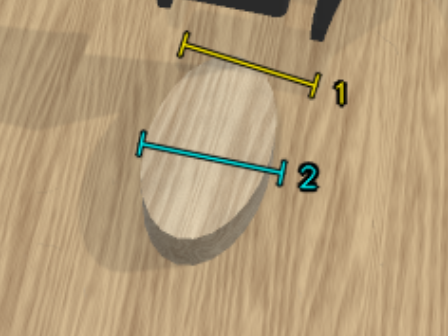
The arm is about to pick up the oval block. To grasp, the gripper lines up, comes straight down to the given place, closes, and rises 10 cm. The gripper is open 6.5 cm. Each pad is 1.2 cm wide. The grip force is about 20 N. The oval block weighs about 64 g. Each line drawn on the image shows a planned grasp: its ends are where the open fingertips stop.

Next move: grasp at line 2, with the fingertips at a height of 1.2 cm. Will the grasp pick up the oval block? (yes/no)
yes
